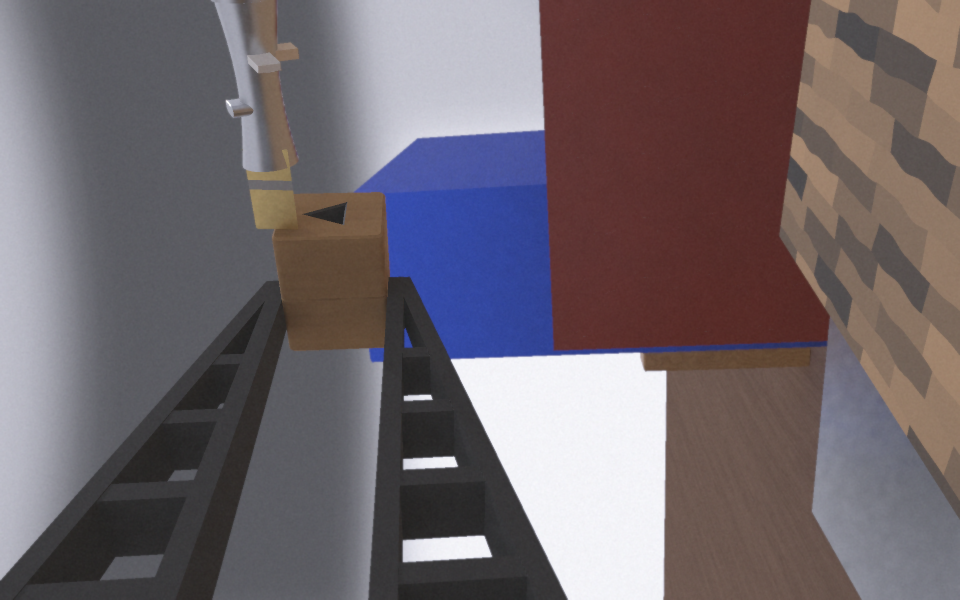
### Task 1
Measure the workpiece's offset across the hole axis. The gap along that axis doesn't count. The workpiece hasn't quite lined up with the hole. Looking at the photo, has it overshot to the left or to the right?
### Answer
It has overshot to the left.
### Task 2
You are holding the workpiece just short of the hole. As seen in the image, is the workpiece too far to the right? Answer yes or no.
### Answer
No
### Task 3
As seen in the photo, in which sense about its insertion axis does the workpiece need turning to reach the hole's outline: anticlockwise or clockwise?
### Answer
clockwise
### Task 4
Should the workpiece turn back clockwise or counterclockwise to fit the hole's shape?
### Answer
clockwise
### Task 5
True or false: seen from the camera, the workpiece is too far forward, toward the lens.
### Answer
True
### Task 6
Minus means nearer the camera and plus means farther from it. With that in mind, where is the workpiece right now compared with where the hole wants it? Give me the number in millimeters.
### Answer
-3 mm
